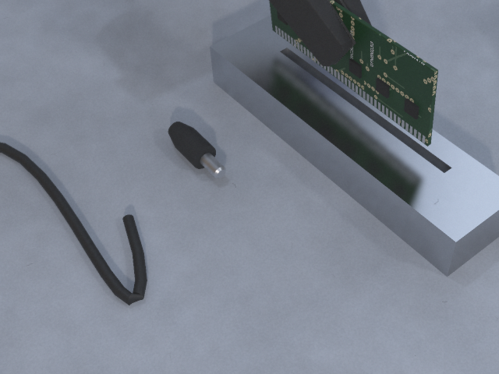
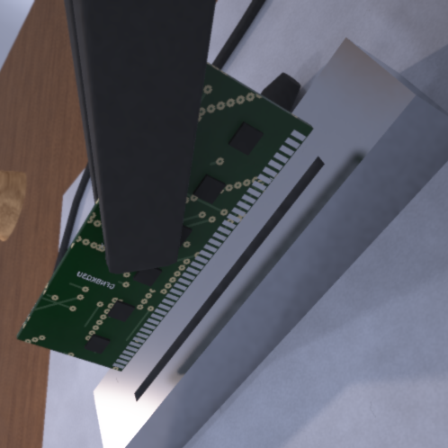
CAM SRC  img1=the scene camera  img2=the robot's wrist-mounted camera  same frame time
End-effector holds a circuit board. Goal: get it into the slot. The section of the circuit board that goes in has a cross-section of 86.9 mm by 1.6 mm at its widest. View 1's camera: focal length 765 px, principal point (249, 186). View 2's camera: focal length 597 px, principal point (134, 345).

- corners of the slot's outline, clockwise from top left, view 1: (279, 51), (286, 47), (451, 167), (444, 173)
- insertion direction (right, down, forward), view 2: [0.85, 0.23, 0.47]
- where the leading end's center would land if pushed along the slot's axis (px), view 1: (344, 98)
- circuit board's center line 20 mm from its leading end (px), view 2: (137, 240)
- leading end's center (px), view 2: (202, 267)
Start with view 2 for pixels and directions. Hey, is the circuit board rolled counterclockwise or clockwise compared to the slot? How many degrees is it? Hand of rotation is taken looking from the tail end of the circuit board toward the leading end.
2° clockwise
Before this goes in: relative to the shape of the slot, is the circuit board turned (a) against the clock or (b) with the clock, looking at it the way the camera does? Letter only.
b
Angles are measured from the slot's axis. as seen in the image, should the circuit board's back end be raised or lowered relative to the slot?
it should be lowered.
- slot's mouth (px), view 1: (358, 104)
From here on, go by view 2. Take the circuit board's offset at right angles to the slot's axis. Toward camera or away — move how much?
1.7 mm away from the camera.
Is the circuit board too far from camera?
No
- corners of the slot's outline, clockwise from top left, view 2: (318, 155), (324, 164), (136, 402), (134, 393)
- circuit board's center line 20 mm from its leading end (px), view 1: (344, 41)
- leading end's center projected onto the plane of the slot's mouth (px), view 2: (225, 276)
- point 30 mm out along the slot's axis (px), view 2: (119, 265)
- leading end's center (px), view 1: (345, 82)
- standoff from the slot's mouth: 7.9 mm
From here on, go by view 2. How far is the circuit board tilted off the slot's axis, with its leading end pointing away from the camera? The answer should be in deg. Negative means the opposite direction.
-3
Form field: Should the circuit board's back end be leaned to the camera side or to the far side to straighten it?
The back end should be leaned 3° to the camera side.
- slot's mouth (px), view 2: (214, 297)
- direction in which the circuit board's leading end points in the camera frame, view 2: [0.86, 0.29, 0.43]
